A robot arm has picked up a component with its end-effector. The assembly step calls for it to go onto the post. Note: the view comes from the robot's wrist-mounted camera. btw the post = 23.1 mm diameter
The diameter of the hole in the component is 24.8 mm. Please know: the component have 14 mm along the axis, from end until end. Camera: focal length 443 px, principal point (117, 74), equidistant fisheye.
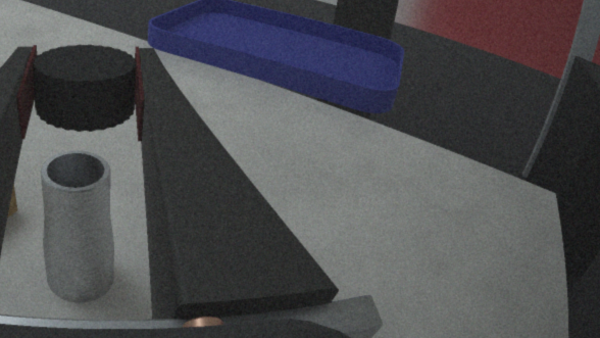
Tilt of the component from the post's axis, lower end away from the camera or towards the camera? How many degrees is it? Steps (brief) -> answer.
Lower end at (84, 107)
10 mm back along its center line: (84, 74)
If it were straight, that would be at (84, 75)
The difference has a component of 0.6 px away from the camera
At about 1.5 px/mm, that's 0.6 / 1.5 = 0.4 mm
Its tail end leans asin(0.4 / 10) = 2° that way, so its lower end points towards the camera
Answer: 2 deg towards

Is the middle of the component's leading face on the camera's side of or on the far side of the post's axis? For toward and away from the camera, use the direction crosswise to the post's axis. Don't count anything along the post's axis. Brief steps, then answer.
Lower end at (84, 107), post at (75, 169)
Gap along the axis ≈ 26.2 mm
Pushed straight on, it lands at (86, 179)
Its miss has a component of 10.2 px towards the camera
Scale that way ≈ 1.88 px/mm
Offset = 10.2 / 1.88 = 5.4 mm
Answer: camera's side
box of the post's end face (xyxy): [41, 150, 109, 190]
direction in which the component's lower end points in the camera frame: [-0.03, 0.93, 0.38]
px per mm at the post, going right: 3.1
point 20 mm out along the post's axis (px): (73, 116)
